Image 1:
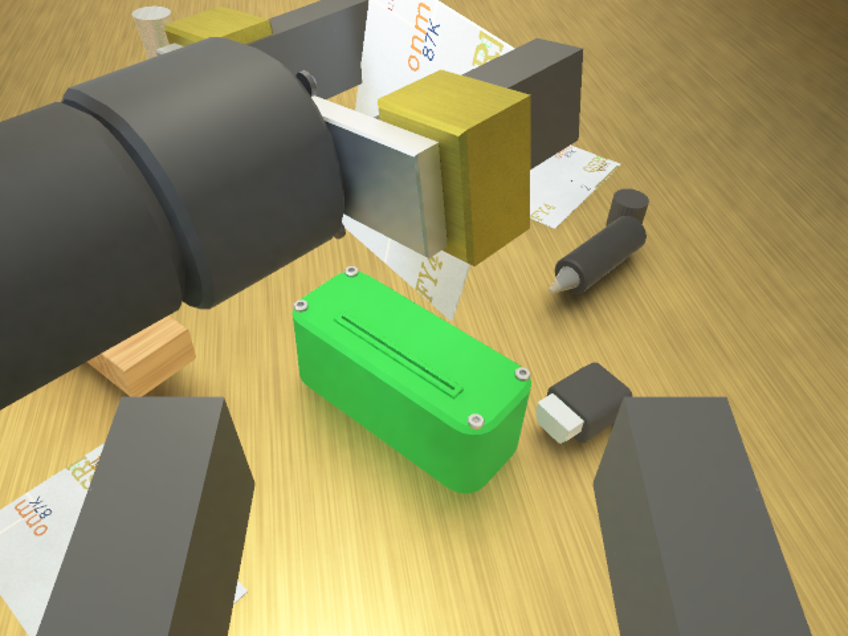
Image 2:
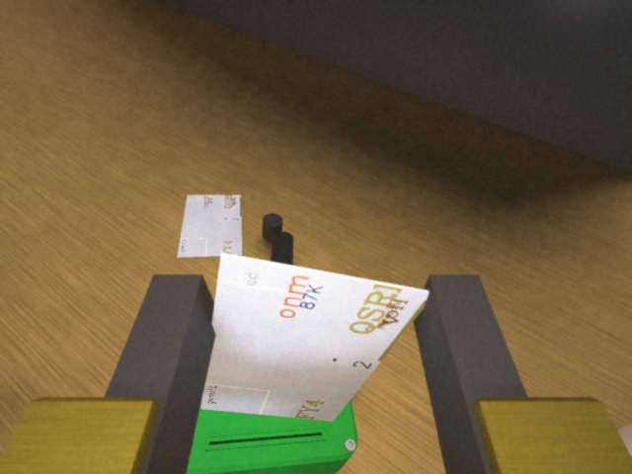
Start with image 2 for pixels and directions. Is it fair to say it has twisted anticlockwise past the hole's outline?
No
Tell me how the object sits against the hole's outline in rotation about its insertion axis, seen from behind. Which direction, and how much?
Clockwise, 6 degrees
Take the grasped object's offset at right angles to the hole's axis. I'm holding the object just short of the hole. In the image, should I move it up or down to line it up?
up
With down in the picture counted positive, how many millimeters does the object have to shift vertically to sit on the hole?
-1.2 mm
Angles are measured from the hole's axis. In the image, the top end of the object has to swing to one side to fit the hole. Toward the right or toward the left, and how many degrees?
Toward the left, 8°
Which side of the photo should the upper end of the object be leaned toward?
The left.
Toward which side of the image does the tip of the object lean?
Left
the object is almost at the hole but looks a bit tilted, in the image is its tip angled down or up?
its tip is angled down.
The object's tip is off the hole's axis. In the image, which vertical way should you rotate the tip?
Up
